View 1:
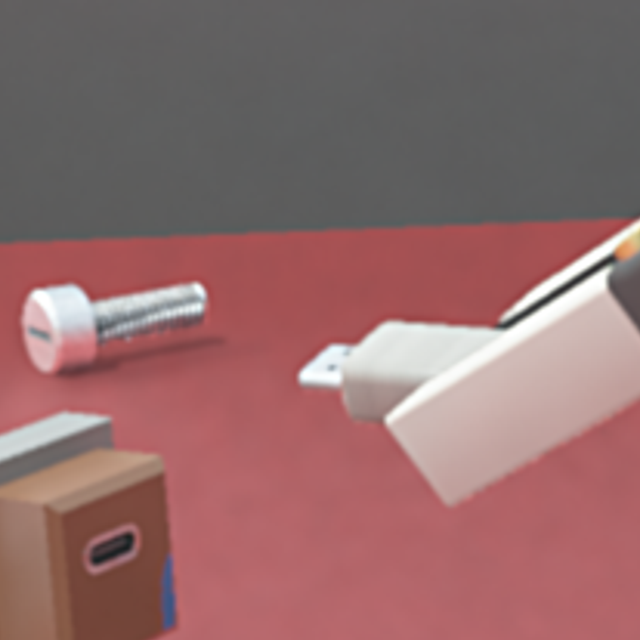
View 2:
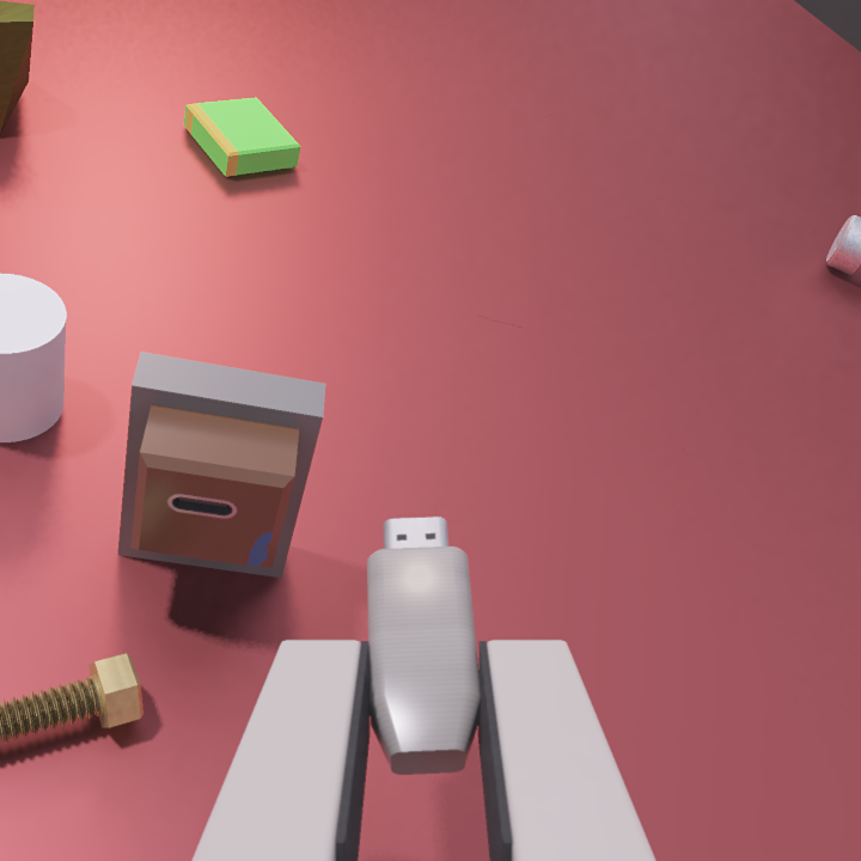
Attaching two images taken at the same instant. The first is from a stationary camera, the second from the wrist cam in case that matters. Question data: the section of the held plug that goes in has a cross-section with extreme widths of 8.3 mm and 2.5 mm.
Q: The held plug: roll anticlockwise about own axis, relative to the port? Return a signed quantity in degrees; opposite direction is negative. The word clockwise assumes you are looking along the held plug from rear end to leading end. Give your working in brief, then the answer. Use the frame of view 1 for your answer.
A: Across its leading end, its midline runs from [315, 358] to [320, 377]
Matched to the port, that would run from [317, 357] to [318, 378]
So it's rolled about 14° anticlockwise
Answer: 14
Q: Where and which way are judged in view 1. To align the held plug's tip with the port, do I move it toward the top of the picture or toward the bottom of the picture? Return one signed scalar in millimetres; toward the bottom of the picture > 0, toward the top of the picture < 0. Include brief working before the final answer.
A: Leading end at [317, 368], port at [112, 548]
Gap along the axis ≈ 10.6 mm
Pushed straight in, it lands at [244, 361]
Its miss has a component of 200.6 px toward the top of the picture
Scale that way ≈ 8.68 px/mm
Offset = 200.6 / 8.68 = 23.1 mm
Answer: 23.1
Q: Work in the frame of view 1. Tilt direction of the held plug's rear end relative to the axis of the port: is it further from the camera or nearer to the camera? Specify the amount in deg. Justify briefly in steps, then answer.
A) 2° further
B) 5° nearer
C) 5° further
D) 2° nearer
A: Leading end at [317, 368]
10 mm back along its center line: [391, 374]
If it were straight, that would be at [389, 374]
The difference has a component of 1.8 px further from the camera
At about 4.92 px/mm, that's 1.8 / 4.92 = 0.4 mm
Its rear end leans asin(0.4 / 10) = 2° that way, so its leading end points nearer to the camera
Answer: A
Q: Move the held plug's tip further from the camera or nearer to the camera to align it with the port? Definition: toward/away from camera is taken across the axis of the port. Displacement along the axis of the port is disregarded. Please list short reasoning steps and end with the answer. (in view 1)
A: View 1: leading end at [317, 368], port at [112, 548]
View 2: leading end at [415, 522], port at [202, 506]
Let g be the gap along the axis, d the offset away from view 1's camera, and s the offset downward in view 1
s ≈ -23.1 mm
In view 1 it looks 20.7 mm out along the axis: 0.78 g + 0.62 d + 0.03 s = 20.7
In view 2 it looks 27.0 mm across the axis (right is positive): 0.95 d - 0.3 s = 27.0
Solving: g = 10.6 mm, d = 21.1 mm
Answer: nearer
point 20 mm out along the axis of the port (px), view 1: [254, 568]
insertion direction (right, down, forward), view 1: [-0.78, -0.08, 0.62]
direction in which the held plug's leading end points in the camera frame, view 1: [-0.81, -0.08, 0.59]
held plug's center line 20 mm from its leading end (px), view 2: [422, 656]
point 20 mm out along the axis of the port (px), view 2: [181, 624]
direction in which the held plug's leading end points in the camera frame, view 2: [-0.05, -0.71, 0.70]
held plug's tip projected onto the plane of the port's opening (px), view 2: [414, 463]
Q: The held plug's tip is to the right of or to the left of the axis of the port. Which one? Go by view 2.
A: right
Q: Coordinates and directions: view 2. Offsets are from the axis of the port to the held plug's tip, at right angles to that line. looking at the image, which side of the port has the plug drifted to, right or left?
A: right
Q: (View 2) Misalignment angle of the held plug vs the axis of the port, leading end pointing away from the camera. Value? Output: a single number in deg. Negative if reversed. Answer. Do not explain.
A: -1
